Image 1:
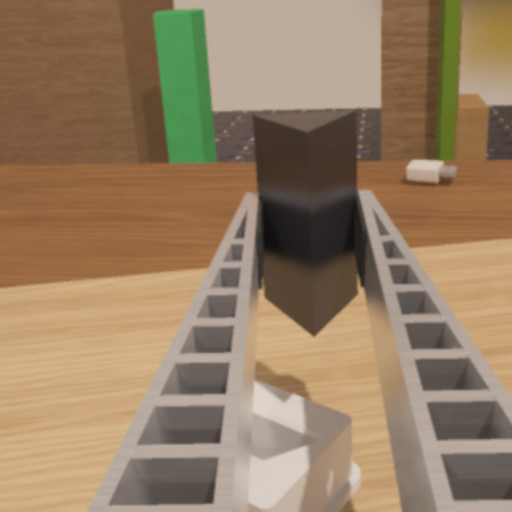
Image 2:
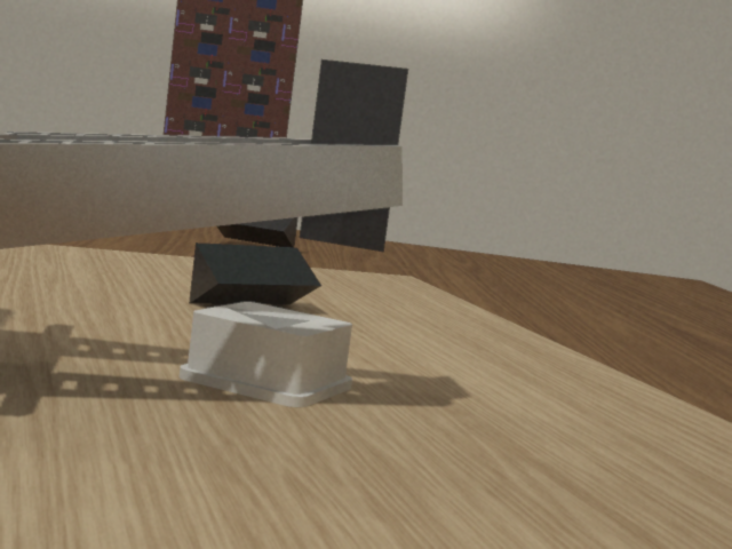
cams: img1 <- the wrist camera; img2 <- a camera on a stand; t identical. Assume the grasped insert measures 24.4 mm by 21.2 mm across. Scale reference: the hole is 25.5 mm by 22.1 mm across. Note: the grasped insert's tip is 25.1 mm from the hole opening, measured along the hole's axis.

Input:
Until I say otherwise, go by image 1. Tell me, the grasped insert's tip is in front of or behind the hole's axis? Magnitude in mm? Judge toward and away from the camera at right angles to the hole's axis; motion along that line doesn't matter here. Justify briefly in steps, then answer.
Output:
Image 1: tip at (312,308), hole at (259,435)
Image 2: tip at (349,243), hole at (274,317)
Let g be the gap along the axis, d the offset away from image 1's camera, and s the offset to the right in image 1
s ≈ 14.5 mm
In image 1 it looks 29.0 mm out along the axis: 0.79 g + 0.62 d - 0.03 s = 29.0
In image 2 it looks 17.9 mm across the axis (right is positive): 0.99 d + 0.16 s = 17.9
Solving: g = 24.9 mm, d = 15.7 mm
Answer: 15.7 mm behind

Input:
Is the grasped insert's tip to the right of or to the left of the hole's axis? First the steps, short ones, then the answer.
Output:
Tip at (312,308), hole at (259,435)
Gap along the axis ≈ 25.1 mm
Pushed straight in, it lands at (315,393)
Its miss has a component of 57.5 px to the right
Scale that way ≈ 3.97 px/mm
Offset = 57.5 / 3.97 = 14.5 mm
Answer: Right

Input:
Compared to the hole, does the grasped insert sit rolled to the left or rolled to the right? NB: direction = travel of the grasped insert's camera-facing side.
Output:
Right

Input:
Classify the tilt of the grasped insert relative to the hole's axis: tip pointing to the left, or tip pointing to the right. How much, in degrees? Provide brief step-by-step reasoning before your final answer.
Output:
Tip at (312,308)
30 mm back along its center line: (308,194)
If it were straight, that would be at (308,194)
The difference has a component of 0.0 px to the left
At about 4.27 px/mm, that's 0.0 / 4.27 = 0.0 mm
Its tail end leans asin(0.0 / 30) = 0° that way
Answer: 0°
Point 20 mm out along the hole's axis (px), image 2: (283,249)
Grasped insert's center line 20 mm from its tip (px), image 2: (359,170)
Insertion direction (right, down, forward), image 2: [-0.13, 0.98, 0.13]
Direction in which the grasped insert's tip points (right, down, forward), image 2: [-0.13, 0.98, 0.13]
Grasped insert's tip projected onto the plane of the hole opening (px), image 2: (338,333)

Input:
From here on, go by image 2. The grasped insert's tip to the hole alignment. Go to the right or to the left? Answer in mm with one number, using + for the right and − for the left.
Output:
-18.3

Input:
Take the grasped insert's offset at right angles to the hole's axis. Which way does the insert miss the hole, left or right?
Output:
right
